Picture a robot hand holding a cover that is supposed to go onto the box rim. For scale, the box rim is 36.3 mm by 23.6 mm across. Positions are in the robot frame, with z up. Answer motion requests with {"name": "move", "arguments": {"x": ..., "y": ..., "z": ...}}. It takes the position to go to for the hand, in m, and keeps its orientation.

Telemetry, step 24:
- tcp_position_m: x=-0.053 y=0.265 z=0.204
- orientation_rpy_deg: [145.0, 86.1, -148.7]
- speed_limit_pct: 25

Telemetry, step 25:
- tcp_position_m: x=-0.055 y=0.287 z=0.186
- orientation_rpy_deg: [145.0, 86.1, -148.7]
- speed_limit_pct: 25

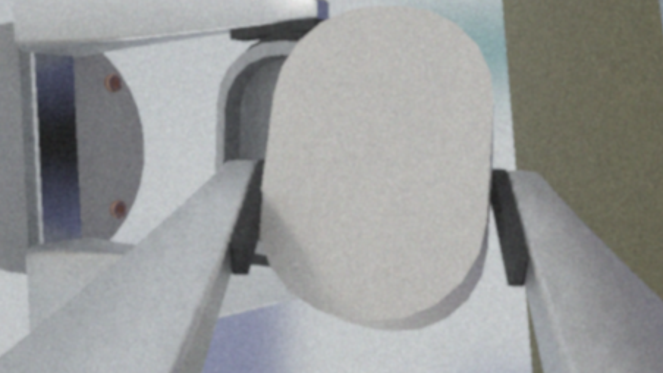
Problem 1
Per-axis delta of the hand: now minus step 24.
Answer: x=-0.002 y=0.022 z=-0.018
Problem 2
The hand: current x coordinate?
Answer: -0.055
